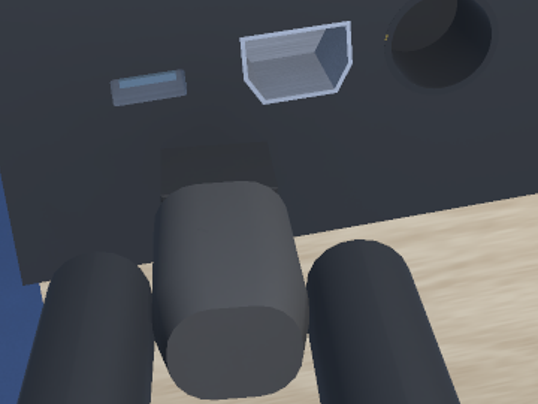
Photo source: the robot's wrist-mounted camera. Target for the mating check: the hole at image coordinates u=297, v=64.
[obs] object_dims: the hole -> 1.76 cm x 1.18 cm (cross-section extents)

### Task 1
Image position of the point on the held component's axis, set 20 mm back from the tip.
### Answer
[224, 254]

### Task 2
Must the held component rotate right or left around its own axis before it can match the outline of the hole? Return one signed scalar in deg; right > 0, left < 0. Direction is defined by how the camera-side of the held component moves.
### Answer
-3

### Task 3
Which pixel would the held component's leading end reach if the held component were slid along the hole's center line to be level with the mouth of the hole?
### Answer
[208, 147]

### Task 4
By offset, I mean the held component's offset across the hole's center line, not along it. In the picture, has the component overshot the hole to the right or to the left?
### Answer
It has overshot to the left.

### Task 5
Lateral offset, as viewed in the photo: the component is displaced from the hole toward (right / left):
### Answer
Left

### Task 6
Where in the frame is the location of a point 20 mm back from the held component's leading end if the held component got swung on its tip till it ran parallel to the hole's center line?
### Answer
[236, 263]

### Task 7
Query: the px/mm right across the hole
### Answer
5.8

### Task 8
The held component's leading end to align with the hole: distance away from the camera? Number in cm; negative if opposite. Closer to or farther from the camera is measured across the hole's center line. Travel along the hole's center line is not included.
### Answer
-0.9

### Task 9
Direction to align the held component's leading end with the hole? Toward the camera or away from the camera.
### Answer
toward

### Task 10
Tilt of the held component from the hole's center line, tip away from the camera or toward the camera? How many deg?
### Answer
6 deg away

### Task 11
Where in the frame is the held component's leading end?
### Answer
[215, 176]

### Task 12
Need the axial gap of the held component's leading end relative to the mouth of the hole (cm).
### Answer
0.8

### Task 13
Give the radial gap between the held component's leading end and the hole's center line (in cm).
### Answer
2.1
